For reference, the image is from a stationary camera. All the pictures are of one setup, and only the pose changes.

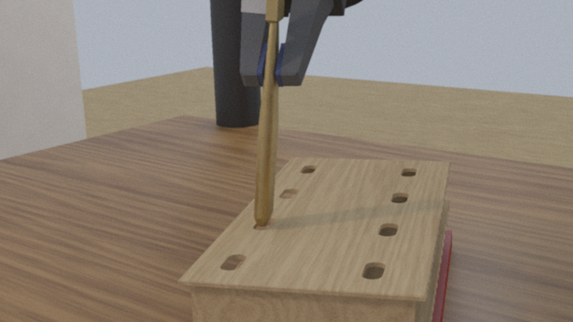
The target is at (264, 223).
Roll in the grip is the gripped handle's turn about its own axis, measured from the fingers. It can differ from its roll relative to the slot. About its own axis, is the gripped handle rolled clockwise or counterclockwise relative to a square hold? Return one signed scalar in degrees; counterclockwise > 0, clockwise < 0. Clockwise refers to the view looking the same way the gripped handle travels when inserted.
0
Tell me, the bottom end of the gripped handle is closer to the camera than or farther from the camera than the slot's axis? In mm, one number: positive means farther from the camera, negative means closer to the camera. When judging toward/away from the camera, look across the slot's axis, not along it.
-2.7
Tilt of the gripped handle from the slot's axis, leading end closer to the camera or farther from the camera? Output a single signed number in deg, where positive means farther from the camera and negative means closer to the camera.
1
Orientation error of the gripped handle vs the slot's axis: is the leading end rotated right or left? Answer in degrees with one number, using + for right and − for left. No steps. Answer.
-6
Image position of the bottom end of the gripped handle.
(263, 223)

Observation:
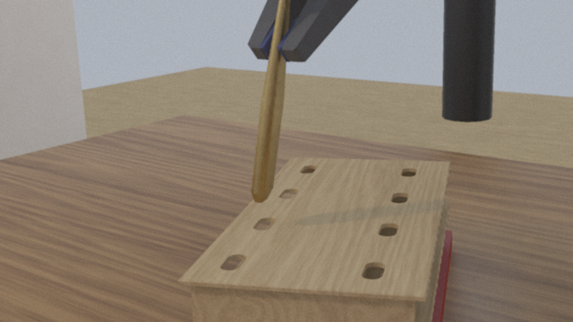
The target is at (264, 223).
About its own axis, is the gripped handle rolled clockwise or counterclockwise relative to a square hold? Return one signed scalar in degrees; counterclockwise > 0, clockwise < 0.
20
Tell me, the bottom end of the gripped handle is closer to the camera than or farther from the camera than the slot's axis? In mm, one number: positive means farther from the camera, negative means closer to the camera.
-3.3
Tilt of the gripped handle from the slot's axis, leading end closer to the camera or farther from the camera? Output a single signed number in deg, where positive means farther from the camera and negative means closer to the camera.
2
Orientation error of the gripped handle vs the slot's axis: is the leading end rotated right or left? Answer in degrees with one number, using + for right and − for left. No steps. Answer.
-9
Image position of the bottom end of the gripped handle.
(260, 199)

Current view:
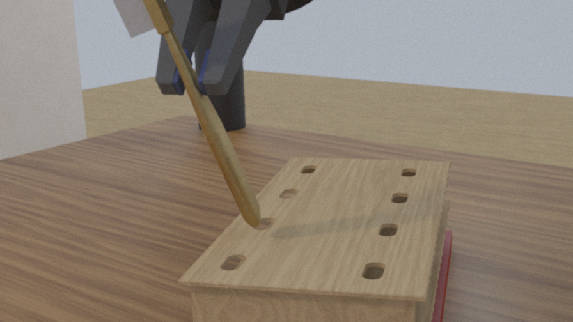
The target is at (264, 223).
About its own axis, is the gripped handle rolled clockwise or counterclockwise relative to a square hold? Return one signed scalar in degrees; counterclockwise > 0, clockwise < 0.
13
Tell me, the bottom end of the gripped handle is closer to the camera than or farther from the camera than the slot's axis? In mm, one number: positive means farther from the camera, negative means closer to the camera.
-13.4
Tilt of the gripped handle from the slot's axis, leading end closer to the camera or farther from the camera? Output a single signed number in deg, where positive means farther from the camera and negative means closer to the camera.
6
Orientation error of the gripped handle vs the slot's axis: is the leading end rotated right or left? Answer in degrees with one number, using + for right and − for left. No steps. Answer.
20
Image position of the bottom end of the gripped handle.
(256, 221)

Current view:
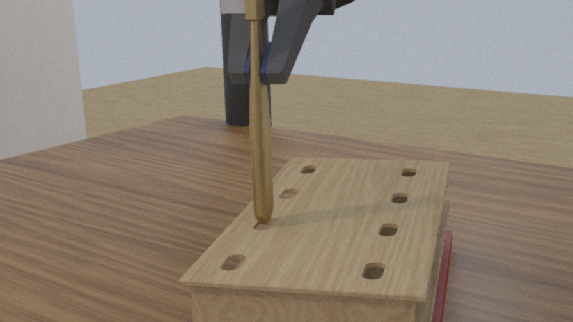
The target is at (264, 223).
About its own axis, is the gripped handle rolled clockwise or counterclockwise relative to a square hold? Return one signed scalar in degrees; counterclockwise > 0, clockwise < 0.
0
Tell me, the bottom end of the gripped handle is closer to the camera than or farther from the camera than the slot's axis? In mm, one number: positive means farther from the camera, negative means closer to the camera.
0.0
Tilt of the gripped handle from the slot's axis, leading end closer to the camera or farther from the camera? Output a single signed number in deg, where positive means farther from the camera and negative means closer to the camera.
0
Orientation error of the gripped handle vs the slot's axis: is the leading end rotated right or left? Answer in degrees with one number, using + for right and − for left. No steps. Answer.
0
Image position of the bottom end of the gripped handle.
(264, 220)

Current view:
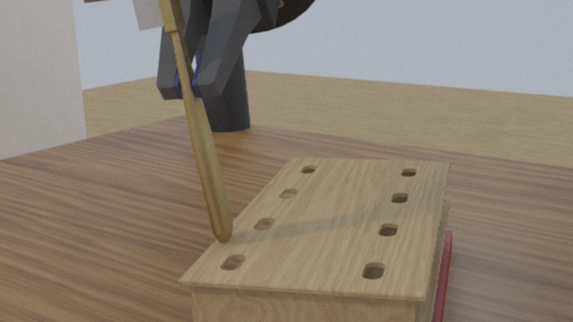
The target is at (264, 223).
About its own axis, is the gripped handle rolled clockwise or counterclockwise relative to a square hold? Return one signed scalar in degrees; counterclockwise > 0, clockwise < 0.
4
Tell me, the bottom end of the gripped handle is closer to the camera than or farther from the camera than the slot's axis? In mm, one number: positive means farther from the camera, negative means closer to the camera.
-15.8
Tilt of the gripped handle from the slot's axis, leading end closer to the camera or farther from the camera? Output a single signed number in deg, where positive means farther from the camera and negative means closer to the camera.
-4
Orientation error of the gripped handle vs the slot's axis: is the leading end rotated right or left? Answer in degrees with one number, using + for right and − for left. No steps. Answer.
10
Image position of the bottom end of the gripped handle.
(225, 239)

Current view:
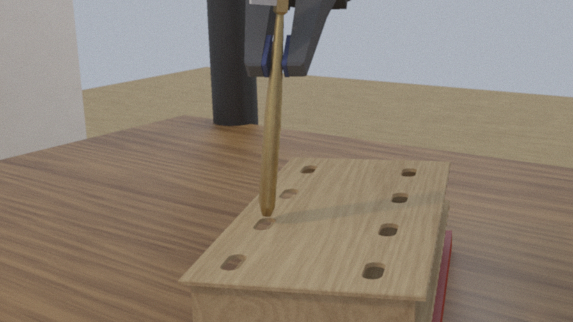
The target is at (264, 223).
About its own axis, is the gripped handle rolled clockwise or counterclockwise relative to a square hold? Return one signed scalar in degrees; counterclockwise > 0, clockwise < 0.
18
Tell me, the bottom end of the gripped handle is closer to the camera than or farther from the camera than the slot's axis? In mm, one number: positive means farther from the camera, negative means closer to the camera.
2.2
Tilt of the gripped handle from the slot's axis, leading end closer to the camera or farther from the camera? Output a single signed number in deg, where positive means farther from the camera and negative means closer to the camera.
-3
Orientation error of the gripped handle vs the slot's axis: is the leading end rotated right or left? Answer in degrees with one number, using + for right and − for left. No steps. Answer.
-6
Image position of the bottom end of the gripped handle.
(265, 213)

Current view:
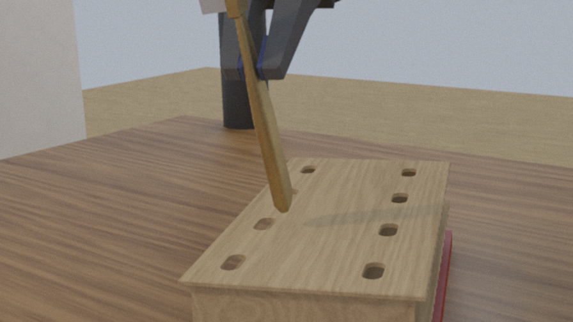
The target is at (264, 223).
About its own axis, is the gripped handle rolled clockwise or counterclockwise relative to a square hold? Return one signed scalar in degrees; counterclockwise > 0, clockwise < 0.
1
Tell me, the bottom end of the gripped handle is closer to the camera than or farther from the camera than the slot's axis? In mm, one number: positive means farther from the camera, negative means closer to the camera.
-3.0
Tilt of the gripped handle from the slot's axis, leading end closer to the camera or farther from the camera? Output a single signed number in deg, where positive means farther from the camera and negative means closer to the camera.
10
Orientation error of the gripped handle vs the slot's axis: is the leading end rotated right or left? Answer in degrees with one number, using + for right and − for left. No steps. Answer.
10
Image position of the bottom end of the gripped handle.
(285, 207)

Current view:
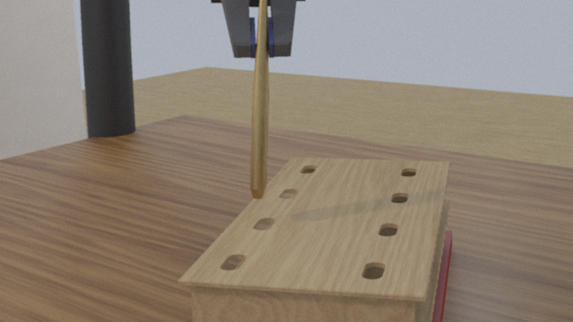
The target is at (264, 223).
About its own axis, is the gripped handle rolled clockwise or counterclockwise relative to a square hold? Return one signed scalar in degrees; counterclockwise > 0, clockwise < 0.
-7
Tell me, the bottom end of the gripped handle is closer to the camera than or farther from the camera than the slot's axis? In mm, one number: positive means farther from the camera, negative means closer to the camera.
1.2
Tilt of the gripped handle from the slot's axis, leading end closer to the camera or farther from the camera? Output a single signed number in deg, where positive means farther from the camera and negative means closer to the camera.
-7
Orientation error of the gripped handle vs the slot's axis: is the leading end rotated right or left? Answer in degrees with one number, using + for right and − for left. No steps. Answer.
-4
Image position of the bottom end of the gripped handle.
(258, 197)
